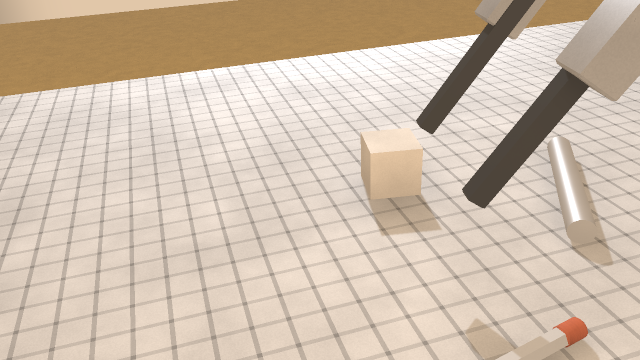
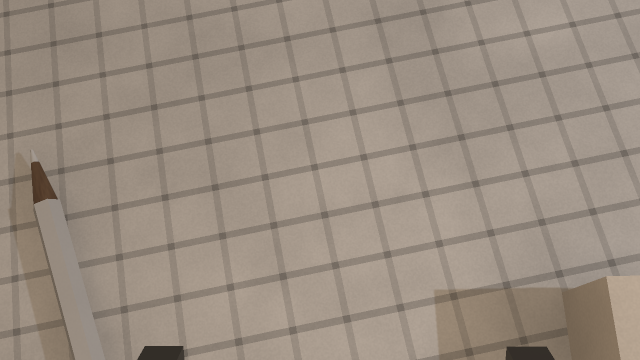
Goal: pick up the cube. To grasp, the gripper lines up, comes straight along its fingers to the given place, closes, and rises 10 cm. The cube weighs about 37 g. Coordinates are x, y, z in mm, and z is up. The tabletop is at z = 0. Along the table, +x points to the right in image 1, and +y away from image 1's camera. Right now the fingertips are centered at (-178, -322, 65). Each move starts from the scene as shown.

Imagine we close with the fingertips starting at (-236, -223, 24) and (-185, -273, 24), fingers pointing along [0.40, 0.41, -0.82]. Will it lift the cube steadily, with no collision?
No

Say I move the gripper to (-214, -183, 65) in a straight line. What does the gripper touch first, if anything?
Nothing

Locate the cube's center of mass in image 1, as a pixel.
(390, 162)
